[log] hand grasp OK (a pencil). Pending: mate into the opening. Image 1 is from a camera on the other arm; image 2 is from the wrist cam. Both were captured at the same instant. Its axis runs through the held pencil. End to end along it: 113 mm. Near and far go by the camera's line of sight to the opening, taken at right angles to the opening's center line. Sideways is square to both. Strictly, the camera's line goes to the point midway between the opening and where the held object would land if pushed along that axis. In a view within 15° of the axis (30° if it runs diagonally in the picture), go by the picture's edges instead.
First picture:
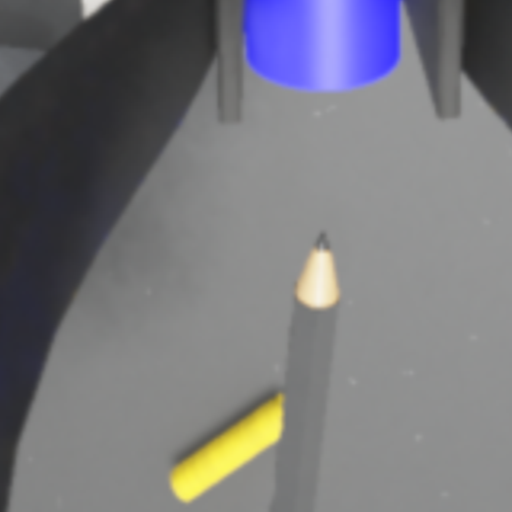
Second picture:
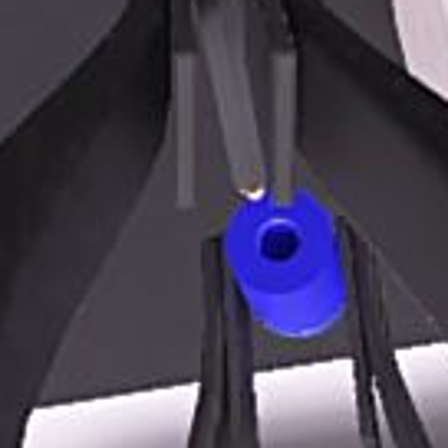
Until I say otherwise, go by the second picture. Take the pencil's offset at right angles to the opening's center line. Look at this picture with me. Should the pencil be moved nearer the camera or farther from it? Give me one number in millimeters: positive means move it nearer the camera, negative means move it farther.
-3.0 mm
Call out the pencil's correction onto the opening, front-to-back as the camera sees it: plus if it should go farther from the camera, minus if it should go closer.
+3.0 mm
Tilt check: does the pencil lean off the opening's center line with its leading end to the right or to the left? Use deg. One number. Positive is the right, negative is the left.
-6
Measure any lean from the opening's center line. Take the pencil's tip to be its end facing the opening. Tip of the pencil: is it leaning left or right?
Left.
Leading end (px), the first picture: (323, 234)
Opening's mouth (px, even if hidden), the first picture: (322, 51)
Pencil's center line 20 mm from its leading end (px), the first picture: (309, 355)
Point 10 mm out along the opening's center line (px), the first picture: (323, 116)
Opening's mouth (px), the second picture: (278, 240)
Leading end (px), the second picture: (256, 198)
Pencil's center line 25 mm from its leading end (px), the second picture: (244, 133)
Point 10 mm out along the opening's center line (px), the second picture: (270, 219)
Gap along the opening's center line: 26.6 mm
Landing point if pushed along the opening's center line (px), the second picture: (280, 255)
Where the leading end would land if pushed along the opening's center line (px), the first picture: (323, 62)
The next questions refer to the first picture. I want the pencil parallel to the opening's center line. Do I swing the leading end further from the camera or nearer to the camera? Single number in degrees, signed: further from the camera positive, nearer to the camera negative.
0
